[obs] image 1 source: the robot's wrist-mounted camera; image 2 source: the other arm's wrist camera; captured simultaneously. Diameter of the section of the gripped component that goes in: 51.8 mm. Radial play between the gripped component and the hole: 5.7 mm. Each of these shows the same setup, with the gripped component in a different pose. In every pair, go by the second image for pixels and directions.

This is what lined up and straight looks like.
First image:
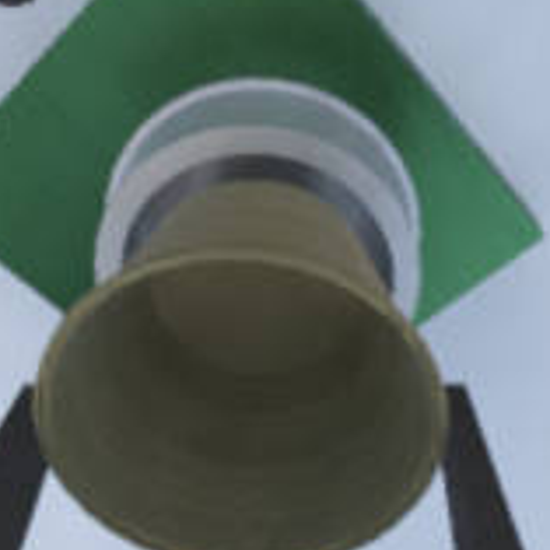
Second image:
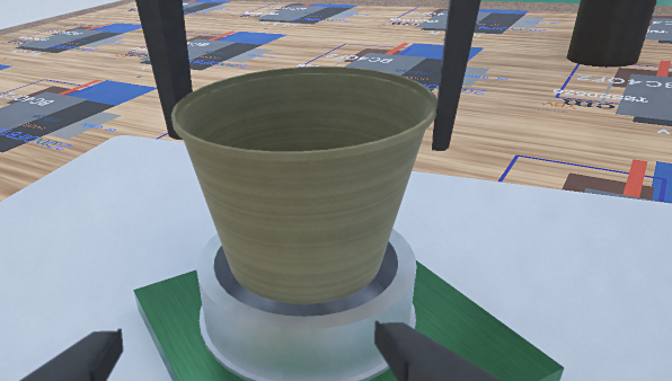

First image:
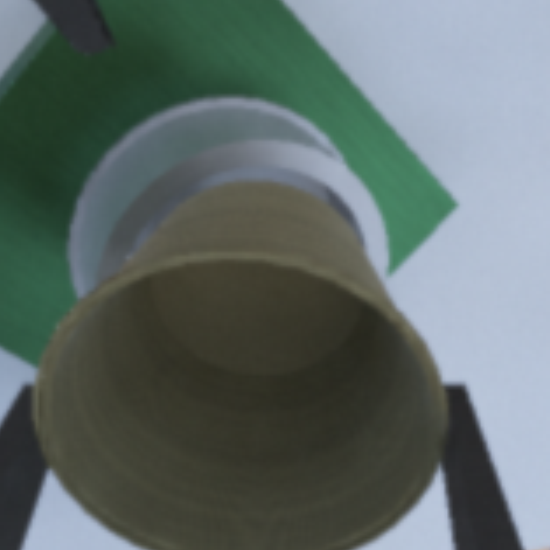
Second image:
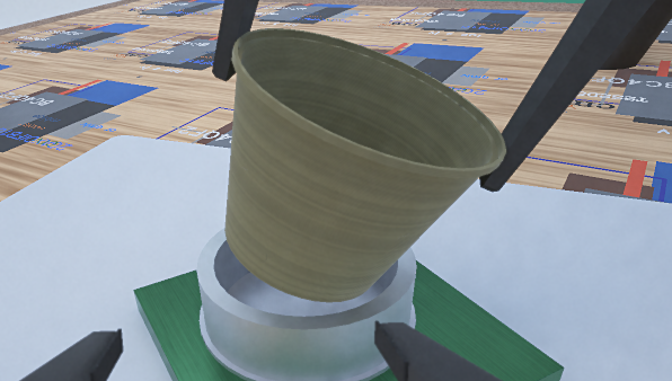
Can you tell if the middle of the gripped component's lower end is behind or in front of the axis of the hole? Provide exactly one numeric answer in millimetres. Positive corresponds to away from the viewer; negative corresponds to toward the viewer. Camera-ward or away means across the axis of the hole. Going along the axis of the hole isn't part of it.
-7
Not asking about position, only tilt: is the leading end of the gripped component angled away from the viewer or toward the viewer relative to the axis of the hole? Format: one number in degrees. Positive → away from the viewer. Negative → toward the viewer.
5
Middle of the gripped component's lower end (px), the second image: (301, 244)
